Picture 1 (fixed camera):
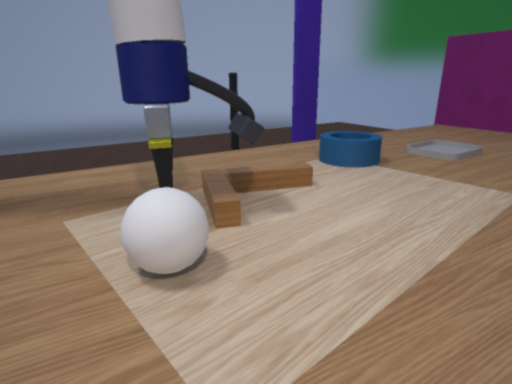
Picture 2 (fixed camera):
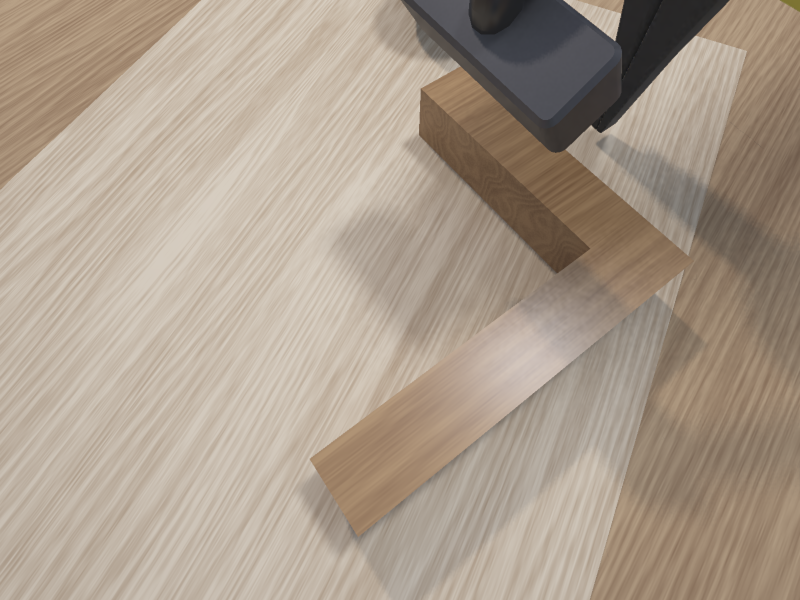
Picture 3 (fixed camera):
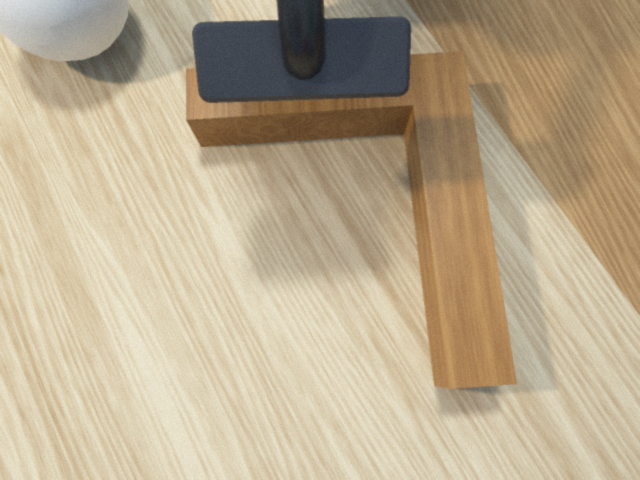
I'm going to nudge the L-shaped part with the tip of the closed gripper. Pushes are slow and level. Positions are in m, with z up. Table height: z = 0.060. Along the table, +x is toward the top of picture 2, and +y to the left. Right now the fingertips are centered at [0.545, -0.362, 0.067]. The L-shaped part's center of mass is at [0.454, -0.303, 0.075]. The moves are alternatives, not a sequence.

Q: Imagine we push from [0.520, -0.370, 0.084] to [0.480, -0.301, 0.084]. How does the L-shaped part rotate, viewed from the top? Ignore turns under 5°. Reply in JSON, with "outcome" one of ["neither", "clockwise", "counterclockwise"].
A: {"outcome": "counterclockwise"}

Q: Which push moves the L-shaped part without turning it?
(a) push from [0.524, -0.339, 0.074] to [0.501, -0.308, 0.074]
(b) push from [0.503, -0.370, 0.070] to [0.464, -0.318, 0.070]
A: (b)

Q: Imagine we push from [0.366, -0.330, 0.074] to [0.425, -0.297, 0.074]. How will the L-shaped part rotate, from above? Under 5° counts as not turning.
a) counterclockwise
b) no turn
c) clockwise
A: c

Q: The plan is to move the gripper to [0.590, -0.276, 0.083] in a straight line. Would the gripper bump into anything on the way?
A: No.

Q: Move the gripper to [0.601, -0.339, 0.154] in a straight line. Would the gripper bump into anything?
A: No.

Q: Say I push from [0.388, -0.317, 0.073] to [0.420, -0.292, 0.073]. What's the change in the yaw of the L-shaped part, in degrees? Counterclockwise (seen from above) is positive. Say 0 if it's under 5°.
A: -9

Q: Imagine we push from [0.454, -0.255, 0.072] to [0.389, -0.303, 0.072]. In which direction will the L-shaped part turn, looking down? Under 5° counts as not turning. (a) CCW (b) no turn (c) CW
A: a

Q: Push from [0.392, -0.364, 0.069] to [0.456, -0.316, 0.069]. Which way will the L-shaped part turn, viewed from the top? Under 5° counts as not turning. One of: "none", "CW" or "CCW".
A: CCW

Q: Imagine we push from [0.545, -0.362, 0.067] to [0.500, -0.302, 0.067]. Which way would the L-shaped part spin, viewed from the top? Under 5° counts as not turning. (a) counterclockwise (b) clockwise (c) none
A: a

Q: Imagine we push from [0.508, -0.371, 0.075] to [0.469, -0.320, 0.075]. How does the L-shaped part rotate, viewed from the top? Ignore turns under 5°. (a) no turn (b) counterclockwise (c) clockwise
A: a

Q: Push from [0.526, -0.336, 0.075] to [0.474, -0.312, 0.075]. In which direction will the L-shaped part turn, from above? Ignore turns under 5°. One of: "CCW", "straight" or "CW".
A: straight

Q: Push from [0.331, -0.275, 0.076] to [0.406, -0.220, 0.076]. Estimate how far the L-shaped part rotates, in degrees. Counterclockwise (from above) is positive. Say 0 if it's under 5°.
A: -25

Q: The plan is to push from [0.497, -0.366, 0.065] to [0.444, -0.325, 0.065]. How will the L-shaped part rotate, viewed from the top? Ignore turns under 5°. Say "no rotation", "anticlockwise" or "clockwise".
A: clockwise

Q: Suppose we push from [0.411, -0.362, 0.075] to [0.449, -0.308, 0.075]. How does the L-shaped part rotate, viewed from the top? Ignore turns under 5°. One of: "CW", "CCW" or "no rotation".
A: no rotation

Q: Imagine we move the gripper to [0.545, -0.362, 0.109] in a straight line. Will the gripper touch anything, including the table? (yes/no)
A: no

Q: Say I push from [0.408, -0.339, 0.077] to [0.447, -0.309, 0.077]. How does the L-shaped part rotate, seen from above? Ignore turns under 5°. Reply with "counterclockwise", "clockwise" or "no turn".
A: no turn

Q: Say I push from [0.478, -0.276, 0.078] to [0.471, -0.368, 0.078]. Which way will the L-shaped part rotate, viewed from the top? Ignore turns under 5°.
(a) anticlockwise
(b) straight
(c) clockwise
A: c
